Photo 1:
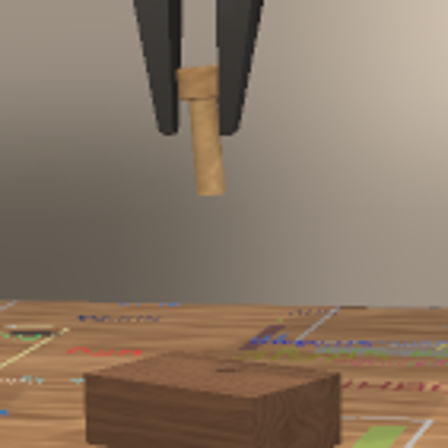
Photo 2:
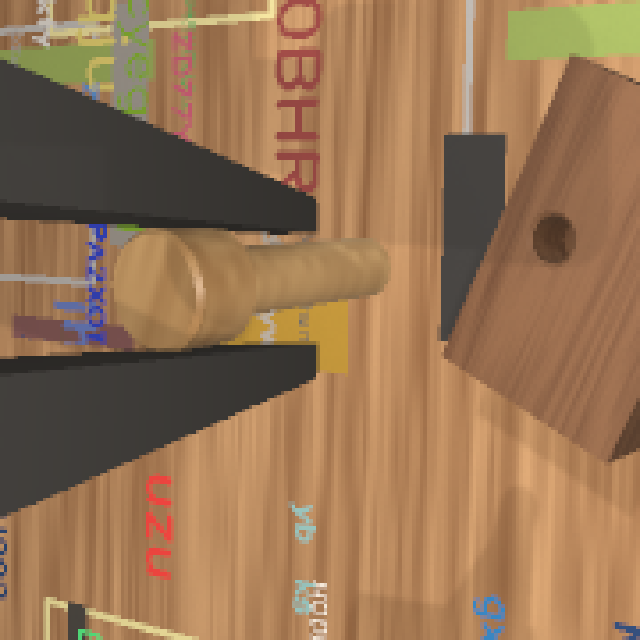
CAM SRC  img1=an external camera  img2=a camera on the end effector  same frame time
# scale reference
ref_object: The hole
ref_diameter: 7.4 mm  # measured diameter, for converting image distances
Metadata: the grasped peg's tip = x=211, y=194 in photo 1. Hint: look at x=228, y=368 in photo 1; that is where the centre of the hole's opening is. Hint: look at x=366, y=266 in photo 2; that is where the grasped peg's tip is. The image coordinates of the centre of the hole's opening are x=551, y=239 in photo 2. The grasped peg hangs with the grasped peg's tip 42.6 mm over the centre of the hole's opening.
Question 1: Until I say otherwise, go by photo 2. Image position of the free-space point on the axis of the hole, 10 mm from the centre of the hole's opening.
x=519, y=238

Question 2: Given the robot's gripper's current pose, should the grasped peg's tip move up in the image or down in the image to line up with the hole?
up

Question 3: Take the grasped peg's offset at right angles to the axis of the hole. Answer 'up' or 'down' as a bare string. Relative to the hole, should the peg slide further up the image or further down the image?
up

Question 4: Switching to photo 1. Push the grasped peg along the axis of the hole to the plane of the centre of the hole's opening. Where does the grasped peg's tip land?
x=215, y=366

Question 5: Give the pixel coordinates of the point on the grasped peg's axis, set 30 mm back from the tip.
x=200, y=68

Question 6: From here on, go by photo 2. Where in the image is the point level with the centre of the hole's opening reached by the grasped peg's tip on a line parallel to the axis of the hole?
x=539, y=263

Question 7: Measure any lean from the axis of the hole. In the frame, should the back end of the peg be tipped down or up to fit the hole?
up

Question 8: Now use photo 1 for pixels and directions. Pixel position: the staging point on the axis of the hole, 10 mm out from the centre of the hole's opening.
x=227, y=328

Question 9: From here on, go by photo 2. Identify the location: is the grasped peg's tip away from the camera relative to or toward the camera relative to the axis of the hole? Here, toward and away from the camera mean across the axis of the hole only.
away

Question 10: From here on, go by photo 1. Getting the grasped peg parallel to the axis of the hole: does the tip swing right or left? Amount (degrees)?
left, 4°

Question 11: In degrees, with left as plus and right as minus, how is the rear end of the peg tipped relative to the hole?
+4°
